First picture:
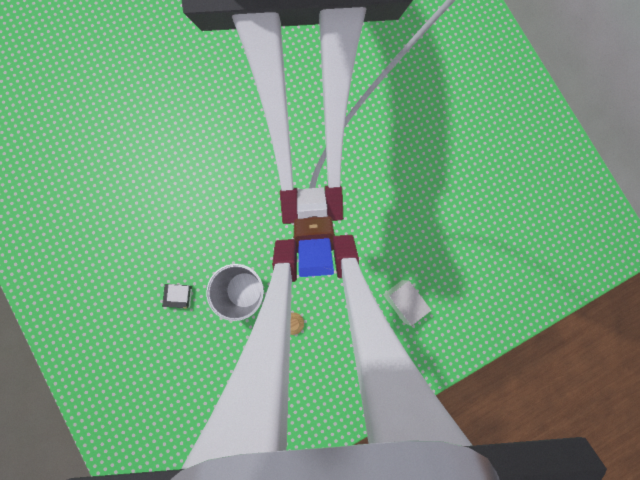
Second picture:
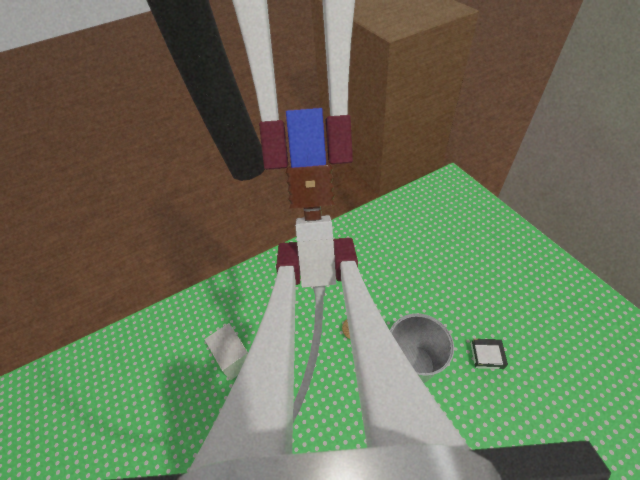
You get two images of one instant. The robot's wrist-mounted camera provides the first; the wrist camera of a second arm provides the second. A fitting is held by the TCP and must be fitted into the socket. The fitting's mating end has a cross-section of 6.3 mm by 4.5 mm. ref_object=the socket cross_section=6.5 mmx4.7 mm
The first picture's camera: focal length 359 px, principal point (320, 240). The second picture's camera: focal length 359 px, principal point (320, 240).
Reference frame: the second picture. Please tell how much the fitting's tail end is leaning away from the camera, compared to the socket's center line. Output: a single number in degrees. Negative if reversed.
0

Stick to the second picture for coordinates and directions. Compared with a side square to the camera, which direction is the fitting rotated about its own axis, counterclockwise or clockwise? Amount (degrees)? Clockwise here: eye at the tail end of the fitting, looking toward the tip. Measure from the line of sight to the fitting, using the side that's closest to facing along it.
0°
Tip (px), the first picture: (313, 221)
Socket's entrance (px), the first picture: (313, 220)
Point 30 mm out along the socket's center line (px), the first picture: (315, 259)
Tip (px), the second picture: (313, 219)
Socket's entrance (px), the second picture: (313, 219)
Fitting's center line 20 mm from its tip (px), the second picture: (308, 163)
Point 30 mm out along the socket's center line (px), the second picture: (306, 134)
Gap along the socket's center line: 0.2 mm
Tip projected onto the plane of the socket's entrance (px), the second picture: (313, 219)
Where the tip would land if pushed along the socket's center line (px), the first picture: (313, 220)
